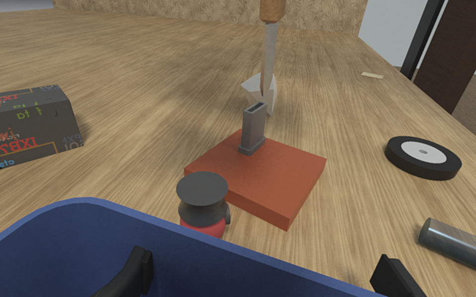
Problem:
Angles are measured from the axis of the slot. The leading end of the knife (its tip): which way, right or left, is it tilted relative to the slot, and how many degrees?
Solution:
Right, 2°
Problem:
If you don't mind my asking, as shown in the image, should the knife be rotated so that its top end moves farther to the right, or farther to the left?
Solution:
Its top end should move 2° farther to the right.
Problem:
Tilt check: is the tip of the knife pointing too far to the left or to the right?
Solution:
right
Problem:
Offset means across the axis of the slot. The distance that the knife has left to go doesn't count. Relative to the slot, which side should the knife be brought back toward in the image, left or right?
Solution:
Left
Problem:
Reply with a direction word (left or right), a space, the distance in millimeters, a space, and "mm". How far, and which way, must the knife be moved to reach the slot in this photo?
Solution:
left 6 mm
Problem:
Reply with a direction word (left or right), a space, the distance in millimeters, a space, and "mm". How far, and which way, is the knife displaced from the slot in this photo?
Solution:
right 6 mm
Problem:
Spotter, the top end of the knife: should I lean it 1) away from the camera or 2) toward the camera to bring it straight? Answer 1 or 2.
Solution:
1
